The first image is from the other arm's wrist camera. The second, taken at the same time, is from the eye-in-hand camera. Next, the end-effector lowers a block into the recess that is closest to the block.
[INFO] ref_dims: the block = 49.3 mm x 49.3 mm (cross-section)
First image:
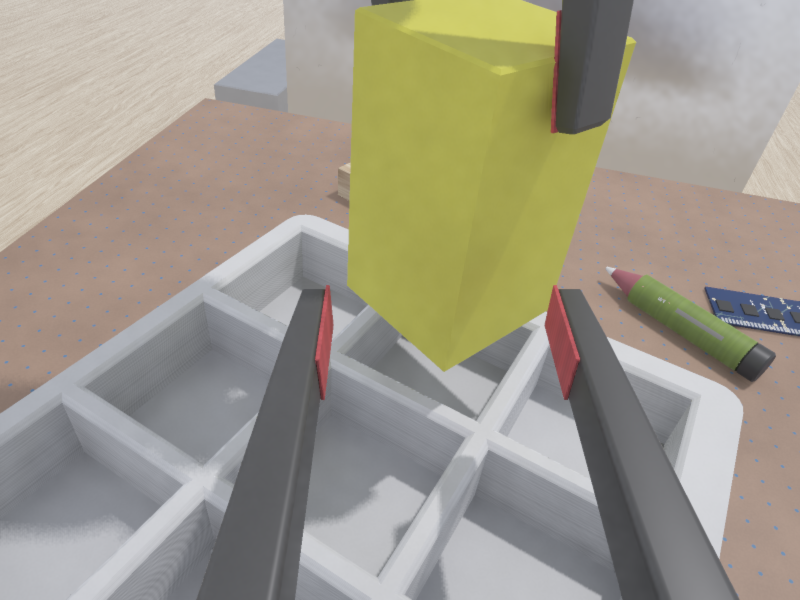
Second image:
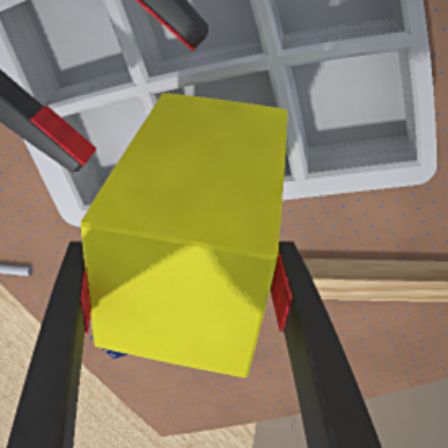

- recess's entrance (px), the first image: (443, 338)
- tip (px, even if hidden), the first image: (447, 299)
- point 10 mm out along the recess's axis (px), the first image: (446, 318)
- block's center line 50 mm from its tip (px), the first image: (469, 168)
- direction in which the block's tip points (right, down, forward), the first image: [-0.08, 0.76, 0.65]
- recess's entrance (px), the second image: (224, 136)
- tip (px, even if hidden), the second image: (220, 154)
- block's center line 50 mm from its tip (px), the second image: (198, 224)
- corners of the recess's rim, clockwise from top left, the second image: (153, 95), (267, 71), (291, 177), (187, 191)
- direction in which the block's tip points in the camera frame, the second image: [0.26, -0.62, 0.74]
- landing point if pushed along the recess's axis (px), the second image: (226, 134)
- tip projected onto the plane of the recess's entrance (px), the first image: (440, 338)

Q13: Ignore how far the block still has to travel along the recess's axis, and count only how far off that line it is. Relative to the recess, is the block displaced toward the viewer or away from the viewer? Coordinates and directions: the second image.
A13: Toward the viewer

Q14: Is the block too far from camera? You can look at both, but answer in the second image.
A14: No

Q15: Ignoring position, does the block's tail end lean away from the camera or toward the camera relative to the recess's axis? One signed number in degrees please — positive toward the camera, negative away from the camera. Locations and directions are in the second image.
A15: 0

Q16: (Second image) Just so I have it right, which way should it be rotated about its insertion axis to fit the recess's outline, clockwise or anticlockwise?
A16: Anticlockwise

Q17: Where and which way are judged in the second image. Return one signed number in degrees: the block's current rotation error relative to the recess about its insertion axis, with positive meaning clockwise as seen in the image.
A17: 20
